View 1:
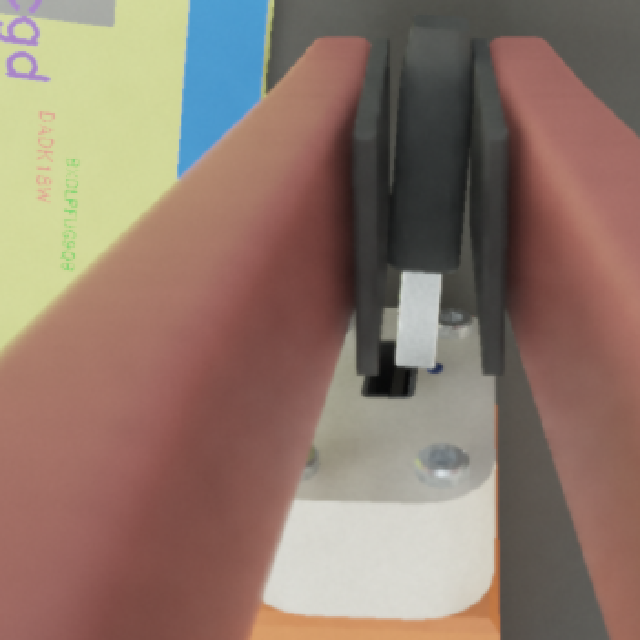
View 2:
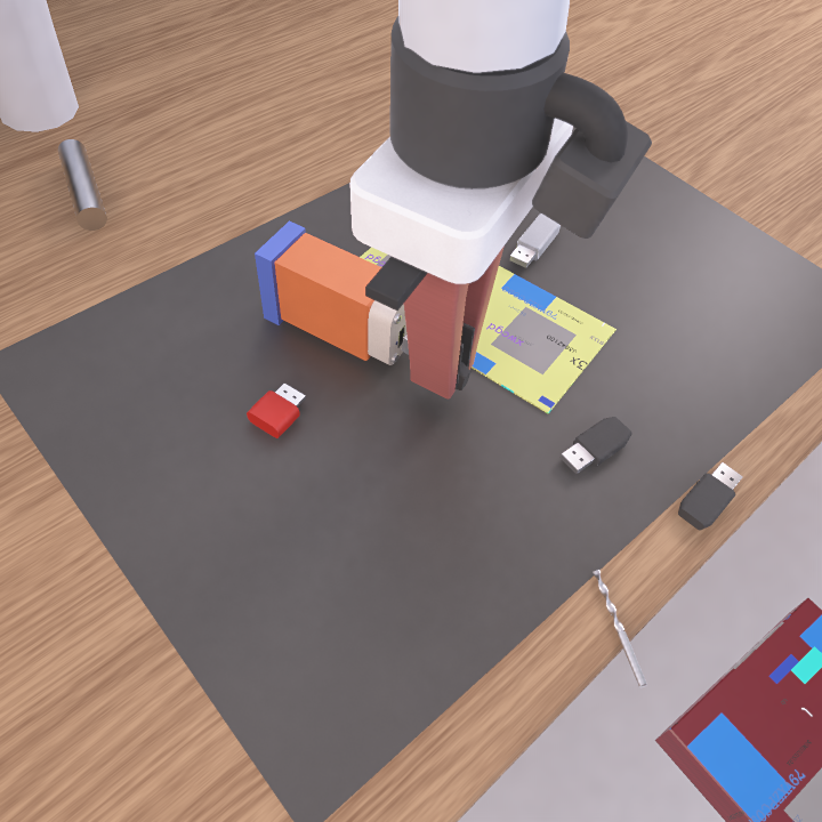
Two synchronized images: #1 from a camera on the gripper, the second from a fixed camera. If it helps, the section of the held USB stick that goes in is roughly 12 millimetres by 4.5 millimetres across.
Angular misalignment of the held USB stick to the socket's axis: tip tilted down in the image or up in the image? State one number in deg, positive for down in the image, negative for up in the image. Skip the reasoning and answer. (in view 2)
-7
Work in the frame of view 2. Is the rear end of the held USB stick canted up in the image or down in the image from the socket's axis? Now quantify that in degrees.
7° down
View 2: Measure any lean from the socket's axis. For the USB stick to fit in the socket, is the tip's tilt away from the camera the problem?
No
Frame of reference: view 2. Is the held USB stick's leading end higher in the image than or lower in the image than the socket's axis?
Lower
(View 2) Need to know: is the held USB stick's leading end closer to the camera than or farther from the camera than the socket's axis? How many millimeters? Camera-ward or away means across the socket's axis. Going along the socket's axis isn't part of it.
3 mm closer
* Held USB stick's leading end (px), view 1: (415, 347)
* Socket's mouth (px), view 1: (391, 368)
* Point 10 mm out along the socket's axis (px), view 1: (391, 291)
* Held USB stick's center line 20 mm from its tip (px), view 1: (428, 183)
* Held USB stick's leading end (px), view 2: (404, 341)
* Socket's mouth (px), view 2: (401, 336)
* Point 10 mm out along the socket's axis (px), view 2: (417, 344)
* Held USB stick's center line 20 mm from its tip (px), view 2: (435, 361)
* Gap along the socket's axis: 4 mm
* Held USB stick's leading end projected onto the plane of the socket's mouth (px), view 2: (398, 338)
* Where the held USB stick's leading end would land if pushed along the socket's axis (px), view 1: (415, 375)
